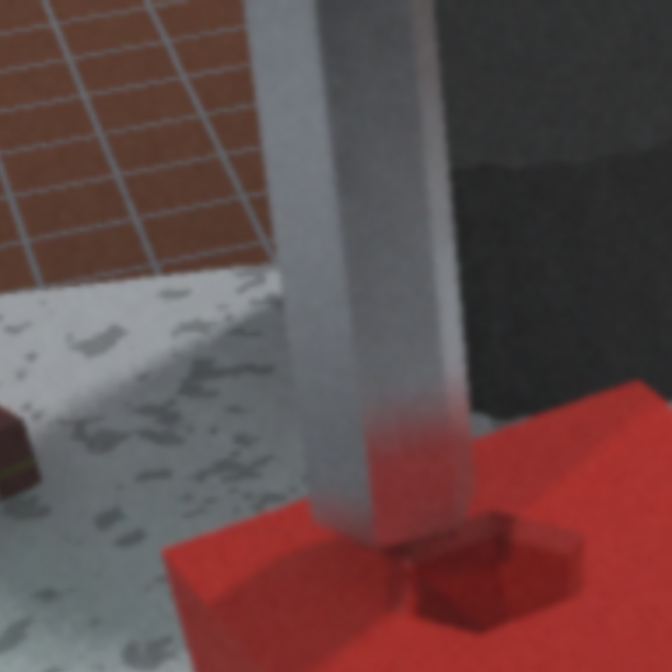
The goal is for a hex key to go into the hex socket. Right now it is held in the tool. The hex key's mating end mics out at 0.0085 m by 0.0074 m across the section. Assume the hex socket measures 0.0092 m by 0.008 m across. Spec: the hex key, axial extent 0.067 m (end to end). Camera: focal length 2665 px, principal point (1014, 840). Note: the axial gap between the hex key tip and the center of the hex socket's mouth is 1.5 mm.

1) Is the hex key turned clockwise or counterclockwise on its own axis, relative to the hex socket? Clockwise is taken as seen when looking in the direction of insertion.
clockwise
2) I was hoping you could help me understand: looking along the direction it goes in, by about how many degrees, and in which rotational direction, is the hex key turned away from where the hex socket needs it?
7° clockwise
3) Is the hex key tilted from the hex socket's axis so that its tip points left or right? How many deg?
4° left
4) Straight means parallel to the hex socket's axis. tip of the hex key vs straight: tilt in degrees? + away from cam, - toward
-2°
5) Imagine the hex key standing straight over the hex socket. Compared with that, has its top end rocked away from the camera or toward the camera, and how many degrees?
Away from the camera, 2 degrees.
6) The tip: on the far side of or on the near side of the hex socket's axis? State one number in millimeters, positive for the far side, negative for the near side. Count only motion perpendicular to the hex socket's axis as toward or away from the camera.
4.2
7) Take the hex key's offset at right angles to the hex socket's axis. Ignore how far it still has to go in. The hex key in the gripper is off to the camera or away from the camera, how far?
Away from the camera, 4.2 mm.
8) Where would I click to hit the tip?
(395, 513)
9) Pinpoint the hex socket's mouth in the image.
(485, 570)
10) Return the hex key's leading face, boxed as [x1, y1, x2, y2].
[326, 479, 463, 548]
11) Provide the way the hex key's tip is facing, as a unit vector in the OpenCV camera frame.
[-0.05, 0.80, 0.60]
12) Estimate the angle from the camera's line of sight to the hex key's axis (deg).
60
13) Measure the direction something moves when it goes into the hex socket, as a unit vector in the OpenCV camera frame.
[0.02, 0.77, 0.64]
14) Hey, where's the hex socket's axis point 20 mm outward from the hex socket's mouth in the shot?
(420, 203)
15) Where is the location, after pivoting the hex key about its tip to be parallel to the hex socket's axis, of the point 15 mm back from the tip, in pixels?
(341, 243)
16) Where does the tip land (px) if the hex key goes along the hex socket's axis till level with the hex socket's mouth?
(400, 538)
